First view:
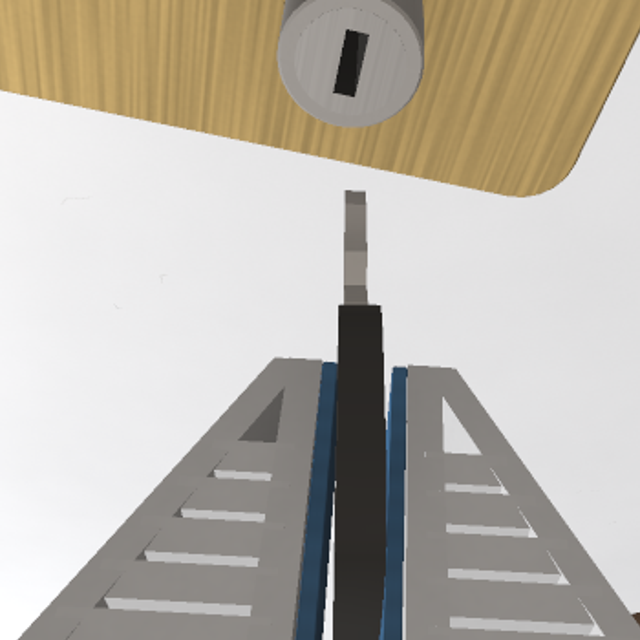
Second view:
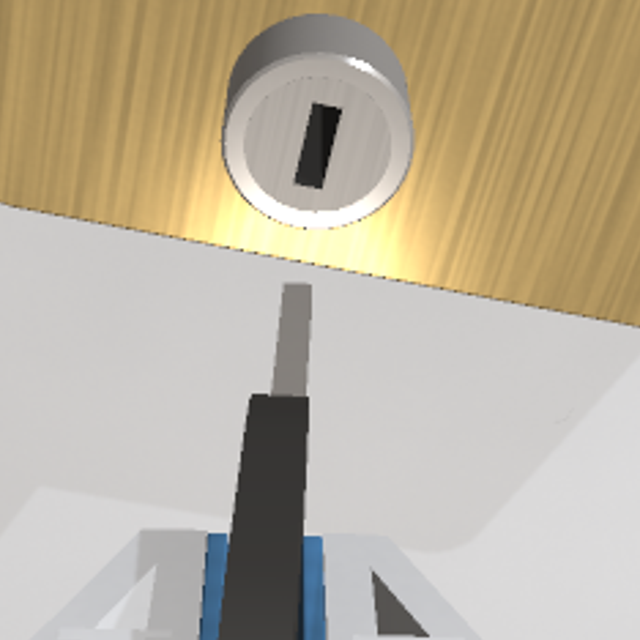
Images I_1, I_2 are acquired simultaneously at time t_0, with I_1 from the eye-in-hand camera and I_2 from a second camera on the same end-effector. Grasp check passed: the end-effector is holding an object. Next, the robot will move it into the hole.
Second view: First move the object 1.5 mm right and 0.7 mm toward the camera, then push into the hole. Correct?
Not yet. Tilt the object's rear end 2° right, pivoting on its leading end. Turn it 10° clockwise, as seen from its rear end. Then make that move, and guide it straight in.
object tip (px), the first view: (354, 200)
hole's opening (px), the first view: (350, 64)
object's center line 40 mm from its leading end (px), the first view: (355, 541)
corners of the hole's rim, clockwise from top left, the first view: (346, 28), (369, 34), (354, 97), (333, 92)
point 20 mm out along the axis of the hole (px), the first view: (343, 165)
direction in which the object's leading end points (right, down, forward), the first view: [-0.01, -0.80, 0.60]
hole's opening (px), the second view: (317, 146)
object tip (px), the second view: (298, 305)
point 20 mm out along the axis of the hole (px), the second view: (318, 253)
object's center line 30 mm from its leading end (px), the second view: (271, 593)
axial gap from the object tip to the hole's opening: 26.6 mm
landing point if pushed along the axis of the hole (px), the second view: (301, 153)
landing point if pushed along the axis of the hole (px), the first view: (363, 58)
